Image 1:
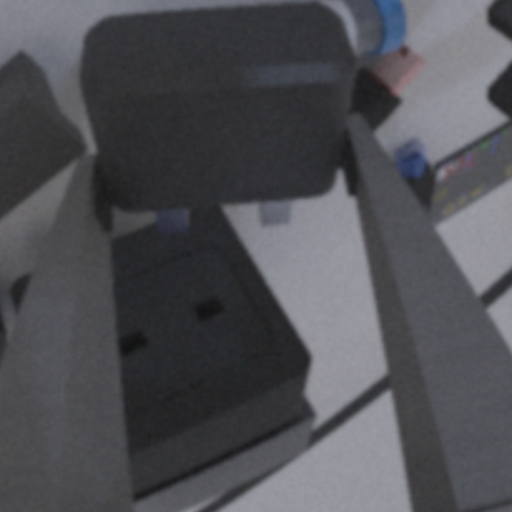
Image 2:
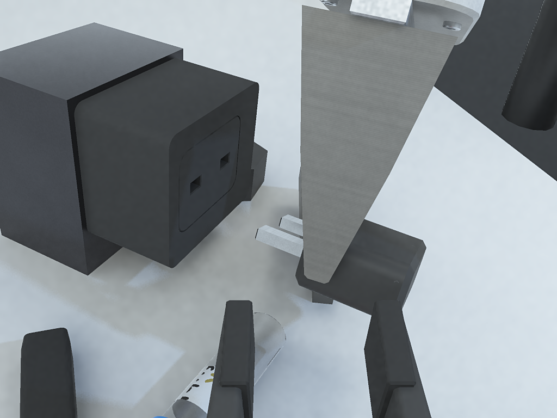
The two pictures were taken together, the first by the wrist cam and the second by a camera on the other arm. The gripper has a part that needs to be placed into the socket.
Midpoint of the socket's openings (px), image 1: (169, 325)
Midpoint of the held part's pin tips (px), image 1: (224, 223)
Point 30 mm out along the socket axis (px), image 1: (155, 267)
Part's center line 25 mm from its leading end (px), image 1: (220, 148)
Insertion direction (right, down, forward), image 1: [-0.02, 0.63, 0.78]
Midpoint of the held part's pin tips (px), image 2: (271, 225)
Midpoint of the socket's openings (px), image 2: (211, 172)
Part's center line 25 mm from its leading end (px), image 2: (337, 251)
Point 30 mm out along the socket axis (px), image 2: (278, 197)
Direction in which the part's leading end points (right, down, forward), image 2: [-0.90, -0.33, 0.29]
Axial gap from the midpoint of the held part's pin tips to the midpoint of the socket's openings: 35.4 mm
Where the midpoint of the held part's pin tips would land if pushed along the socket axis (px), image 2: (186, 192)
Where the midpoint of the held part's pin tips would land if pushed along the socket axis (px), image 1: (228, 298)
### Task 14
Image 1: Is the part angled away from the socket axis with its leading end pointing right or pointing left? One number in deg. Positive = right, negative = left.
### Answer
0
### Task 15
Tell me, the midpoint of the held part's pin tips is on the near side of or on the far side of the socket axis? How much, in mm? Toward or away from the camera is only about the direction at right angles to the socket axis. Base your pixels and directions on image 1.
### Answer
Far side, 5.5 mm
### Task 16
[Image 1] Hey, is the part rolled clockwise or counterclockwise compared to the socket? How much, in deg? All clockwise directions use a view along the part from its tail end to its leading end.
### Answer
Clockwise, 21°
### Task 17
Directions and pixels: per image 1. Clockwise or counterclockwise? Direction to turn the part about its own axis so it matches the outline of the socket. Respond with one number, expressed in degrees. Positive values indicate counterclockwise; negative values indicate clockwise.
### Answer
21
